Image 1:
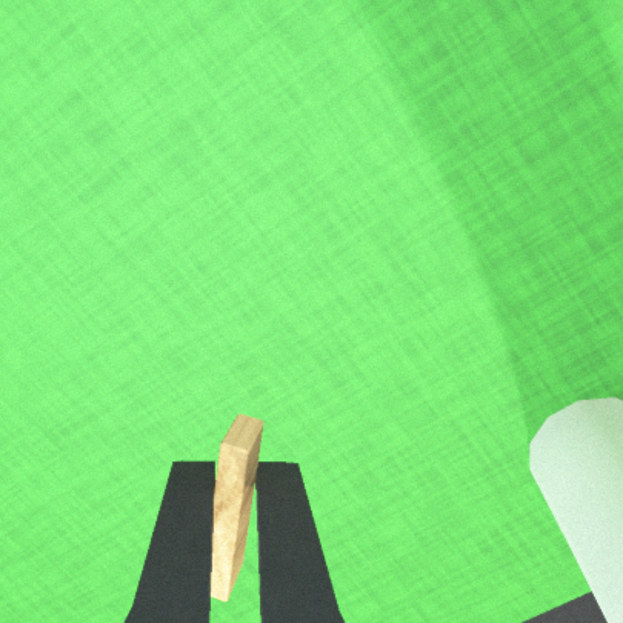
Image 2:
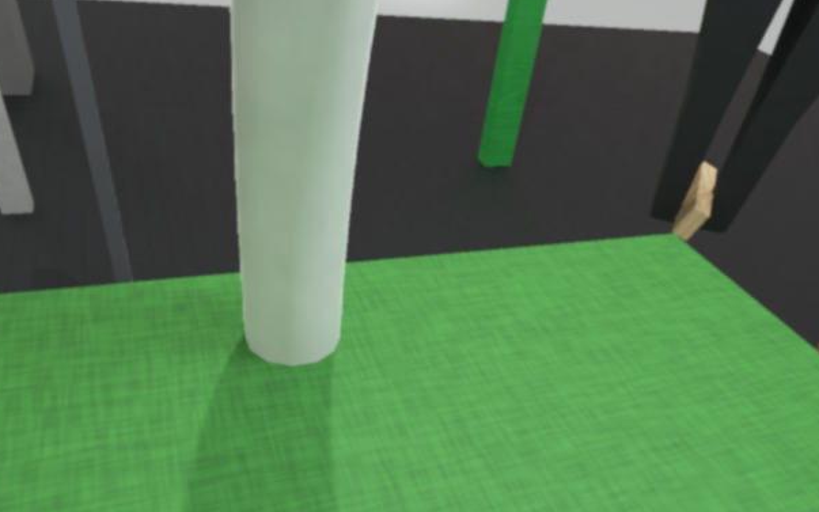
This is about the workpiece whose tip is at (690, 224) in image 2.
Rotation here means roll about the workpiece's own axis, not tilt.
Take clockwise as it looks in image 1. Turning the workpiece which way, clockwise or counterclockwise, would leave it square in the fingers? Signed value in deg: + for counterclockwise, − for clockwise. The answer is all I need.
18

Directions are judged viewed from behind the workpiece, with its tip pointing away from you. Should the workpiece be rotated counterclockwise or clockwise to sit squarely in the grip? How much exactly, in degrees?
18° clockwise
